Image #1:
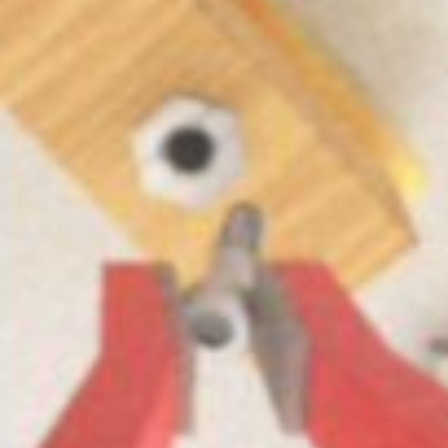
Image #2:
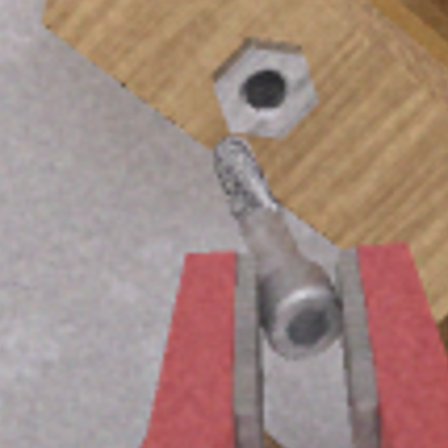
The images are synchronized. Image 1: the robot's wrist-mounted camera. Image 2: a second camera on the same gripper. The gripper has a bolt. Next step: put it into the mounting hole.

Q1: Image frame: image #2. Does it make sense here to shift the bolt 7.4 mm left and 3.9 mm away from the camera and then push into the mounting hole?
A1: No. That move goes the wrong way. Tilt the bolt's tail end 8° left, pivoting on its tip. Shift the bolt 7.4 mm right and 3.9 mm away from the camera. Then guide it straight in.
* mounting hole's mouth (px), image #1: [189, 152]
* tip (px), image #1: [246, 219]
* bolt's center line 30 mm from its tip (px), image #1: [218, 309]
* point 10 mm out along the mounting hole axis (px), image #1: [188, 174]
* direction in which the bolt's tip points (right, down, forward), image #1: [0.23, -0.28, 0.93]
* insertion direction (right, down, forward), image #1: [0.09, -0.28, 0.95]
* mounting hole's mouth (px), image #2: [266, 94]
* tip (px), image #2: [230, 152]
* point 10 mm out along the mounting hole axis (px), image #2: [275, 126]
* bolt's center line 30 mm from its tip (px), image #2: [292, 292]
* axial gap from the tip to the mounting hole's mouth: 19.8 mm
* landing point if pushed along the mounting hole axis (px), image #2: [217, 84]
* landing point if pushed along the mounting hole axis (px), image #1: [242, 172]
